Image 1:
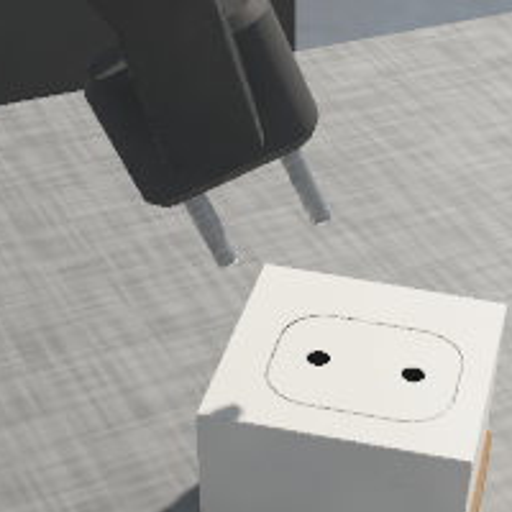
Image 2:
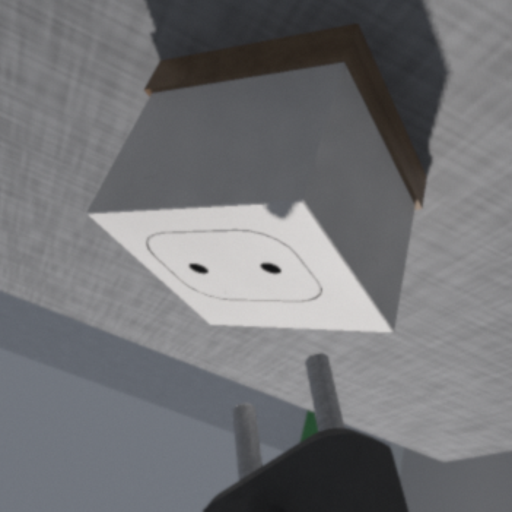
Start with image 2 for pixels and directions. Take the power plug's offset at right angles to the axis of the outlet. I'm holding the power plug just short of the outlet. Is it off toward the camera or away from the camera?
It's off toward the camera.
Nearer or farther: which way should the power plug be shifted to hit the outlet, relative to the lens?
Farther
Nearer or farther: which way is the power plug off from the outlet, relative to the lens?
Nearer
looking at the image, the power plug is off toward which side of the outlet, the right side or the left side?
the right side
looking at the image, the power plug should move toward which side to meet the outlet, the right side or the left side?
the left side
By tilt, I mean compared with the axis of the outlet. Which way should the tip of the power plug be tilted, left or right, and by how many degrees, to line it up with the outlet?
Right, 21 degrees
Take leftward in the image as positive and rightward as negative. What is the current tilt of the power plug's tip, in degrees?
21°
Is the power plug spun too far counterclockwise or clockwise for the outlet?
Counterclockwise
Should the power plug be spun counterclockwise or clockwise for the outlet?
Clockwise
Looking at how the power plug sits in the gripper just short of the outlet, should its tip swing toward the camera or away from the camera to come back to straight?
Its tip should swing 17° toward the camera.
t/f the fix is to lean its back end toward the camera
false
